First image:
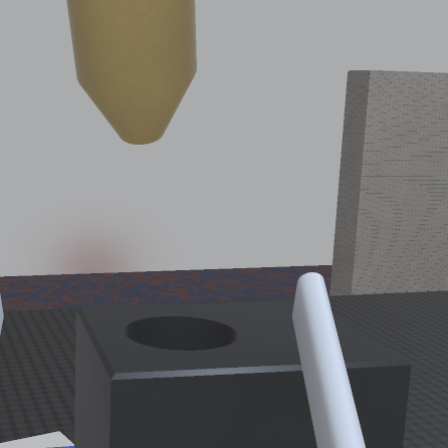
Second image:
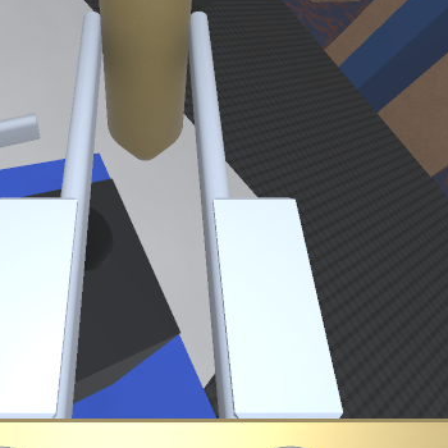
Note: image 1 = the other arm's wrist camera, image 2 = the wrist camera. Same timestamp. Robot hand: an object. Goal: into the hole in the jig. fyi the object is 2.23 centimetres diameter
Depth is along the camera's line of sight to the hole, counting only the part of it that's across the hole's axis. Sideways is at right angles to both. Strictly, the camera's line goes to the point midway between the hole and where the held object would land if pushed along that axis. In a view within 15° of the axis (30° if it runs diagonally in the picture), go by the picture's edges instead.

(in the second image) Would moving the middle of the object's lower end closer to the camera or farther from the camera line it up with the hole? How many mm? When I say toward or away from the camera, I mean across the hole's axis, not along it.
closer, 10.2 mm

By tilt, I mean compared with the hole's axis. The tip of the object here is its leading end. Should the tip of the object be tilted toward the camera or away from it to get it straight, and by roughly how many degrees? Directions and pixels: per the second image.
Toward the camera, 18°

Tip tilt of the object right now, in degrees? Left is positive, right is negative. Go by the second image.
-22°

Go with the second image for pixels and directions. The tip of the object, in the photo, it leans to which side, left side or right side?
right

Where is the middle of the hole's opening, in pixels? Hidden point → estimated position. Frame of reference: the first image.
[180, 332]

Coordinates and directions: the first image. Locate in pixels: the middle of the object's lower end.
[141, 132]

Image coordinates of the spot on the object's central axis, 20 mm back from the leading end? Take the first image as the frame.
[133, 36]

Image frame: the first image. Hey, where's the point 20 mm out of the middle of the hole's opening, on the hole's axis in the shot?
[184, 232]

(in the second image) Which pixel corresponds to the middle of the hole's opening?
[82, 235]

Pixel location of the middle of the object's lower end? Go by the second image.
[145, 148]

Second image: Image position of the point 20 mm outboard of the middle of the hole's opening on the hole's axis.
[108, 205]

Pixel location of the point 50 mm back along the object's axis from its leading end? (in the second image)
[145, 30]

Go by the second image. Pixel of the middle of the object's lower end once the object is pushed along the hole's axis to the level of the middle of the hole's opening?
[92, 210]

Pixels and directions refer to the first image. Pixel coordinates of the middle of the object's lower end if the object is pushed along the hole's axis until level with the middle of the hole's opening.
[136, 322]

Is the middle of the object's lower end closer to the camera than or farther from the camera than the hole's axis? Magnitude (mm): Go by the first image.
farther, 5.6 mm

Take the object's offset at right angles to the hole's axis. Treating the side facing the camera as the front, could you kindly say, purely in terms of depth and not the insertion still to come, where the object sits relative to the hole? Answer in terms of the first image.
Behind it
